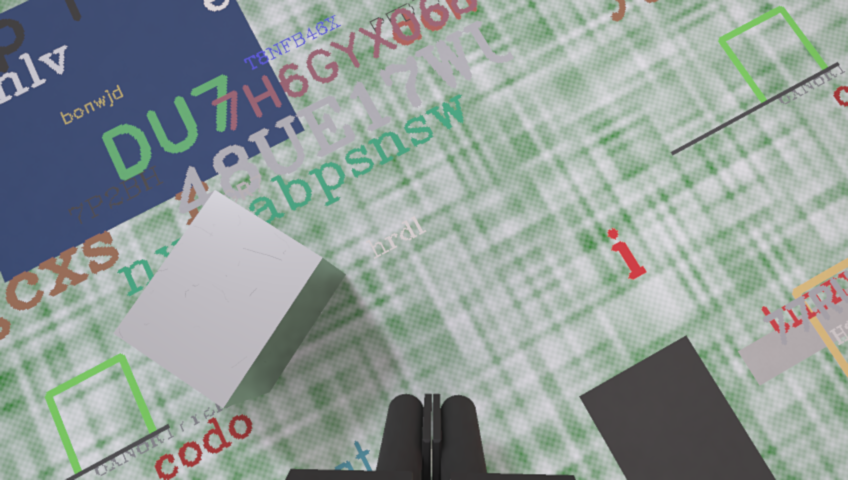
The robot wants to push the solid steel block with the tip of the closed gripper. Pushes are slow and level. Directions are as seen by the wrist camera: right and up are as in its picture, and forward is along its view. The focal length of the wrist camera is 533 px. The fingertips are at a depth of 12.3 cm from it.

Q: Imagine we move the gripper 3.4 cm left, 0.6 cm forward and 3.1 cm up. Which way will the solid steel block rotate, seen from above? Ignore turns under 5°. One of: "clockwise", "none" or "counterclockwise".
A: counterclockwise

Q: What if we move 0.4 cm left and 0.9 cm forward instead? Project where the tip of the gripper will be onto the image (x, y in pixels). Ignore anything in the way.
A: (413, 423)
